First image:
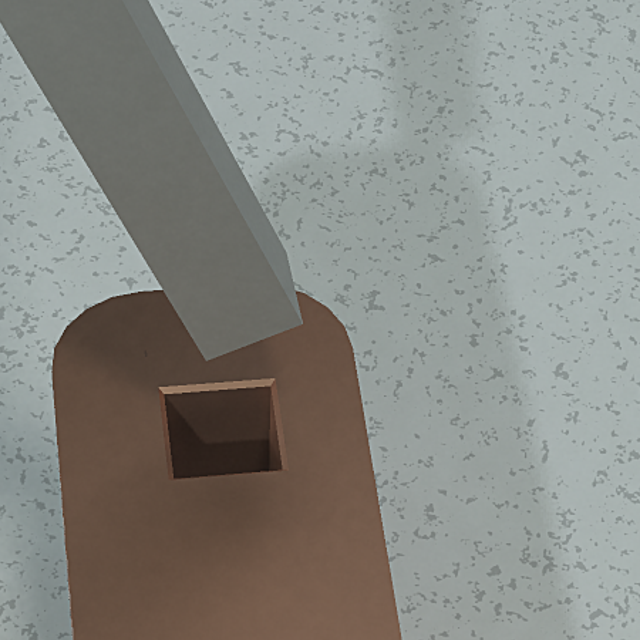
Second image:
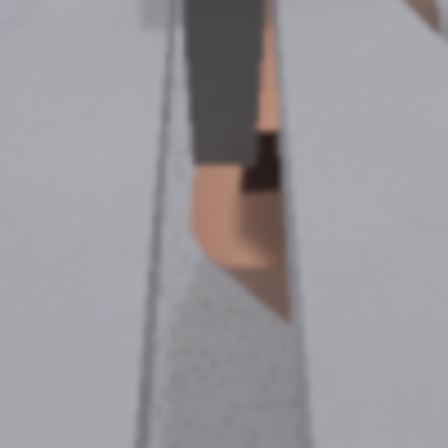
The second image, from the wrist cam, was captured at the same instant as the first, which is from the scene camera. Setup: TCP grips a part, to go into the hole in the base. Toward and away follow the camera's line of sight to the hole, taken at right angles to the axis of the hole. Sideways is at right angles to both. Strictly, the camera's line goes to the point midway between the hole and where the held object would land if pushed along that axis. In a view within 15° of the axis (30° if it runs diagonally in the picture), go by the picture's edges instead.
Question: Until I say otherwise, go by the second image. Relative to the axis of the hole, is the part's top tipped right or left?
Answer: Right
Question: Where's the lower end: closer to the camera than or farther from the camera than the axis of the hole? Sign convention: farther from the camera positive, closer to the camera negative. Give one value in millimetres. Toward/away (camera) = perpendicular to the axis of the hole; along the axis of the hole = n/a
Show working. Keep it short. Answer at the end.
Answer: The second image: lower end at x=224, y=137, hole at x=272, y=160
The first image: lower end at x=246, y=306, hole at x=222, y=428
Let g be the gap along the axis, d the offset away from the second image's camera, and s the offset to the right in the second image
s ≈ -2.7 mm
In the second image it looks 6.3 mm out along the axis: 0.51 g + 0.86 d + 0.01 s = 6.3
In the first image it looks 9.4 mm out along the axis: 0.62 g - 0.55 d - 0.56 s = 9.4
Solving: g = 12.6 mm, d = -0.1 mm
Answer: -0.1
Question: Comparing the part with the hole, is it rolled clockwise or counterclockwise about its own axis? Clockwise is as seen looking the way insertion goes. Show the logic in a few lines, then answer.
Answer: Across its lower end, its midline runs from x=192, y=137 to x=255, y=137
Matched to the hole, that would run from x=192, y=135 to x=255, y=138
So it's rolled about 3° counterclockwise
Answer: Counterclockwise
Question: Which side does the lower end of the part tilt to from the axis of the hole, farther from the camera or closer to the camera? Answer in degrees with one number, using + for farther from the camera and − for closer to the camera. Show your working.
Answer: Lower end at x=224, y=137
30 mm back along its center line: x=224, y=37
If it were straight, that would be at x=124, y=24
The difference has a component of 62.8 px closer to the camera
At about 7.41 px/mm, that's 62.8 / 7.41 = 8.5 mm
Its top leans asin(8.5 / 30) = 16° that way, so its lower end points farther from the camera
Answer: 16
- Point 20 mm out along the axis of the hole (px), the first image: x=222, y=261
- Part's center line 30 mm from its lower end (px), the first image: x=88, y=32
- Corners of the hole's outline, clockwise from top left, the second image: x=244, y=134, x=303, y=128, x=301, y=187, x=240, y=192
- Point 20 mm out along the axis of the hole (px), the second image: x=218, y=97
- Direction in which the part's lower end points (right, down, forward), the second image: [0.00, 0.48, 0.88]
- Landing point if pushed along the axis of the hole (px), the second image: x=257, y=174
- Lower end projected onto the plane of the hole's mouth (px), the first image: x=246, y=408
